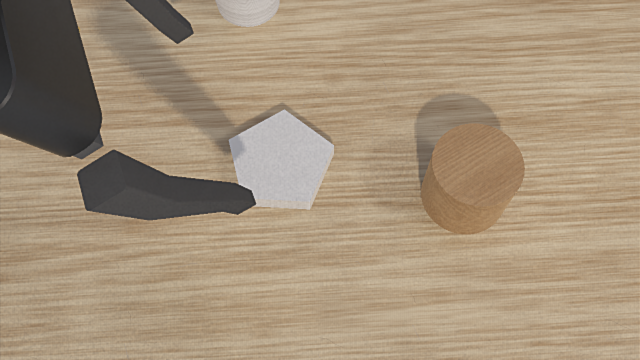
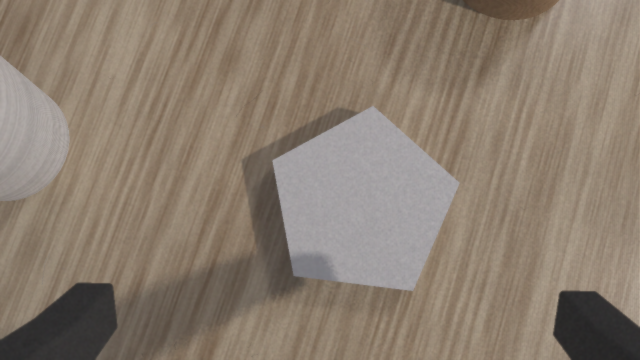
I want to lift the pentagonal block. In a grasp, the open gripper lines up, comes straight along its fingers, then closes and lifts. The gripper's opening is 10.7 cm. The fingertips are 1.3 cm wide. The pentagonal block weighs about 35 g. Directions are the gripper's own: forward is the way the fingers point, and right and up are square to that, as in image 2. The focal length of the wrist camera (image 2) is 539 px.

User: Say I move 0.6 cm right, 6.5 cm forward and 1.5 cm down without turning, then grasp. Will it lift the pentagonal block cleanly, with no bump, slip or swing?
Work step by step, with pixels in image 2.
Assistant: Open fingertips: [201, 252] and [493, 257]
Their height above the table: 0.7 cm
Way in: clear.
The fingers overlap it by 0.9 cm from their tips.
Width at the pads: 5.1 cm
Once gripped, the pads press on it about 20° from head-on.
Weight: about 35 g
Center of mass: [361, 203]
The pads can hold that.
Answer: Yes.

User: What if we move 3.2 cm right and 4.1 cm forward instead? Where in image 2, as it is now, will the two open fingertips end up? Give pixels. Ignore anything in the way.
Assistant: [266, 242] and [606, 248]

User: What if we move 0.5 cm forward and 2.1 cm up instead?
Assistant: [114, 217] and [559, 224]
